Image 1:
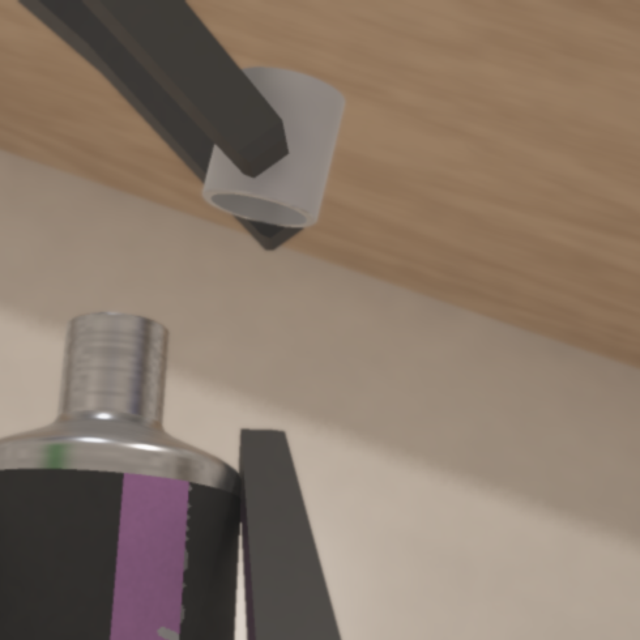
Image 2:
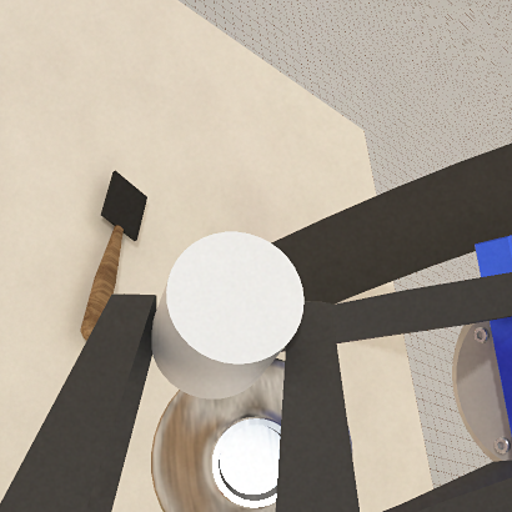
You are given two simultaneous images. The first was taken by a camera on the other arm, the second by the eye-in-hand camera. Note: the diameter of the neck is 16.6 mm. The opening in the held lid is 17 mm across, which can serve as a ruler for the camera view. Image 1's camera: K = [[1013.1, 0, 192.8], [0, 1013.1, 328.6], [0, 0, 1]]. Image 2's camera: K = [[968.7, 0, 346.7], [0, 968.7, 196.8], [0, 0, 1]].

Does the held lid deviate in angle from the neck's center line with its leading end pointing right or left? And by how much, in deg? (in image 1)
left, 10°
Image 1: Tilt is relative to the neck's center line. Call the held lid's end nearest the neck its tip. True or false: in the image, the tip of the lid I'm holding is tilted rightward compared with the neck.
False
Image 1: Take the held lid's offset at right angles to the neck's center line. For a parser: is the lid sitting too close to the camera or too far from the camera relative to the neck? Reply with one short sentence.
It is too far from the camera.
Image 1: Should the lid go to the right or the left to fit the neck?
It should go to the left.
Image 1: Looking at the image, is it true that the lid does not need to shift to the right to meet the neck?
Yes
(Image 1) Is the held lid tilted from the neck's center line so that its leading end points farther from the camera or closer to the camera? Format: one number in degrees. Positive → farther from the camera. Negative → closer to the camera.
13
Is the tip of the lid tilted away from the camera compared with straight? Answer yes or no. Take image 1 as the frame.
yes
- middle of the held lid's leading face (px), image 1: (258, 209)
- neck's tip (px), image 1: (118, 328)
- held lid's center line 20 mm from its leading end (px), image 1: (285, 99)
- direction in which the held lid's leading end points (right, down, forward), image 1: [-0.24, 0.97, -0.09]
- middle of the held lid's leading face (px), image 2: (212, 338)
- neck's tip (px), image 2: (255, 462)
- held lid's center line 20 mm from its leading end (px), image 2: (234, 299)
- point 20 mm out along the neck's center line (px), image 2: (258, 468)
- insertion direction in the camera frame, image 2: [-0.11, 0.22, 0.97]
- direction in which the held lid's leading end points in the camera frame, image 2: [-0.28, 0.41, 0.86]
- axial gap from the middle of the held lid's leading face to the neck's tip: 24.2 mm
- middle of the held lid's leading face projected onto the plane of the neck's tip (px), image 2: (214, 348)
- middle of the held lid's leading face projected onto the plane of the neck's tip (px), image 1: (252, 344)
